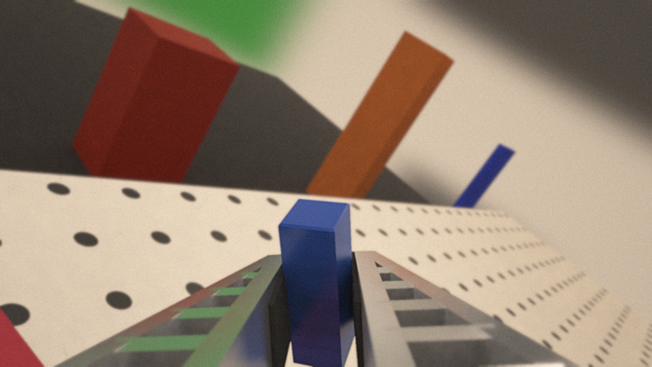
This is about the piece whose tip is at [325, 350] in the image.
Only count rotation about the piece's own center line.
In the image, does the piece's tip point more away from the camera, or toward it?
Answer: away
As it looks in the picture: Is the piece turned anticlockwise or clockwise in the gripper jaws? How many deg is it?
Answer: 17° clockwise
